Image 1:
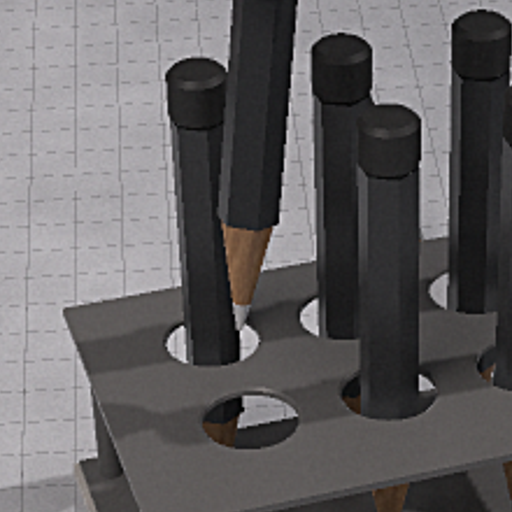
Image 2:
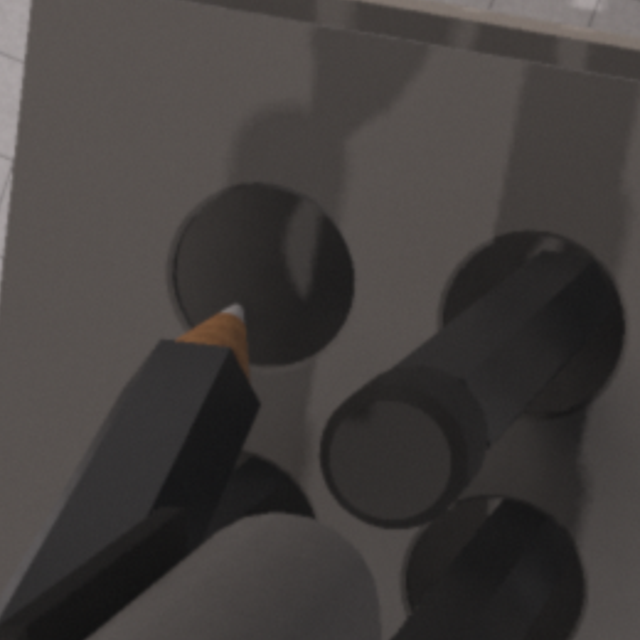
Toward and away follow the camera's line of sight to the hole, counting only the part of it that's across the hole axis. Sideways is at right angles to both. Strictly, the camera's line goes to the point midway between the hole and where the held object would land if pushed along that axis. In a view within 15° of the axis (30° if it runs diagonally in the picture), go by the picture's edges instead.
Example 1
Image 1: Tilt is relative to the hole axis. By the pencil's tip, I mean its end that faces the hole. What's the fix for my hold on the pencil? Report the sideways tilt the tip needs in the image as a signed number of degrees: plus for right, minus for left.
7°
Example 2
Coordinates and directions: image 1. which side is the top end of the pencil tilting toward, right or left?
right
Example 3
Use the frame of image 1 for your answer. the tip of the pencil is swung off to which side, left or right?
left
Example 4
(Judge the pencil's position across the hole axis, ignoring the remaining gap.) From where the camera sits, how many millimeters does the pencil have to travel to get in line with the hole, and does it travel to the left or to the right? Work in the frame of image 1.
1.1 mm, to the right
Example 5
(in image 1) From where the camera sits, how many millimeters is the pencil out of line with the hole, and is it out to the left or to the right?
1.1 mm, to the left
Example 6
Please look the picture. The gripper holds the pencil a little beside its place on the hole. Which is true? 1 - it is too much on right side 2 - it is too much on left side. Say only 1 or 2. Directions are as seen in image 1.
2
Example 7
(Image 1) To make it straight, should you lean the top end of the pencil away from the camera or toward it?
toward
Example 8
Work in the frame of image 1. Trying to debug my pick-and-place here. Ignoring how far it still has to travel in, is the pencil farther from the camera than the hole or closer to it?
Farther
